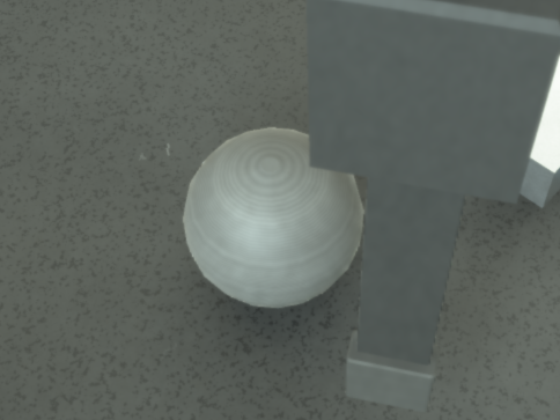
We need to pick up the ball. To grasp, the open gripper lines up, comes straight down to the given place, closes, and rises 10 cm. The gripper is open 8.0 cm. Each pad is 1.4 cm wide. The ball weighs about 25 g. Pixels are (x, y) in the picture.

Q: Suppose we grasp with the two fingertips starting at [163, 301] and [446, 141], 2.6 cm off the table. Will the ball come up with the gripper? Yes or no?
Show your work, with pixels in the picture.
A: Way in: clear.
The fingers overlap it by 1.7 cm from their tips.
Width at the pads: 4.1 cm
Once gripped, the pads press on it about 10° from head-on.
Weight: about 25 g
Center of mass: [274, 217], 0.7 cm horizontally from the middle of where it's gripped
The pads can hold that.
Answer: Yes
